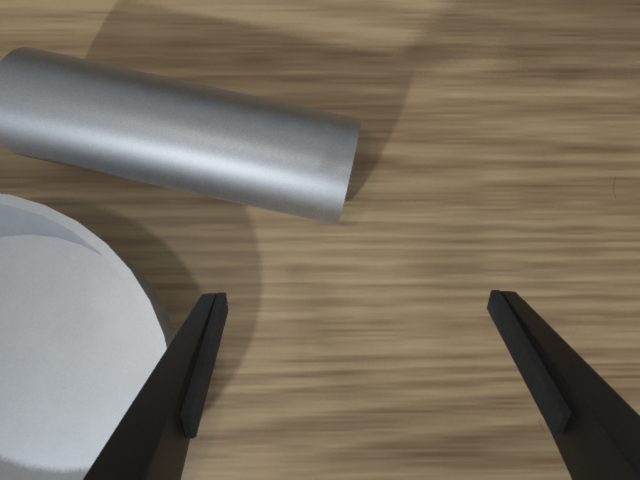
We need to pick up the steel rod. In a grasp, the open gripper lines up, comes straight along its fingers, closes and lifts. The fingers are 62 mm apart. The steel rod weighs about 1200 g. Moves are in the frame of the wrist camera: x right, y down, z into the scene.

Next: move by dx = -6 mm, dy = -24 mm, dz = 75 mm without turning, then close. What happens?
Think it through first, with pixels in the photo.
Open fingertips: (251, 217) and (404, 216)
Their height above the table: 6 mm
Way in: clear.
The fingers overlap it by 12 mm from their tips.
They meet a corner or a slope.
That's too steep for friction to hold.
Answer: It slips out as the fingers close.
